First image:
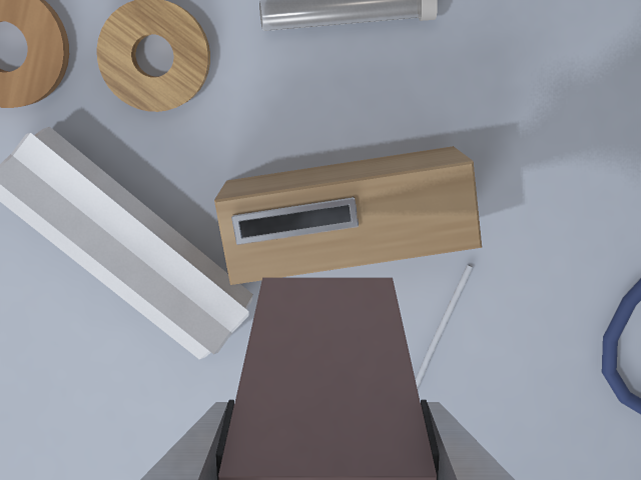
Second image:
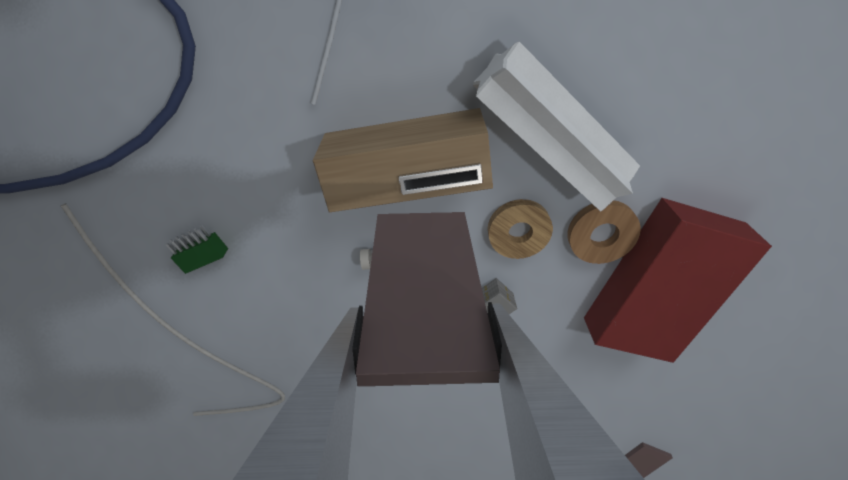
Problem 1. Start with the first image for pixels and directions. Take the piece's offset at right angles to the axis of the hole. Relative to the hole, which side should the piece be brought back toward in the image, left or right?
Left

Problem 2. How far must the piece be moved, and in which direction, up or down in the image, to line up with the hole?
7.0 mm up

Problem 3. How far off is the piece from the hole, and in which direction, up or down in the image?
7.0 mm down

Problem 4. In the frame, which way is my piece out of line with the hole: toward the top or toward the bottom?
bottom

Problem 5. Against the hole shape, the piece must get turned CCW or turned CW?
CCW

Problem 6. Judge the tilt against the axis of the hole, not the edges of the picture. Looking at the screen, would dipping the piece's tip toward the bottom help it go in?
Yes

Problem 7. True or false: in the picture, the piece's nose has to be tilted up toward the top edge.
False

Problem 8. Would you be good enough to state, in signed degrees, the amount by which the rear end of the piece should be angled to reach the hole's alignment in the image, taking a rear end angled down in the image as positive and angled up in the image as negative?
-4°
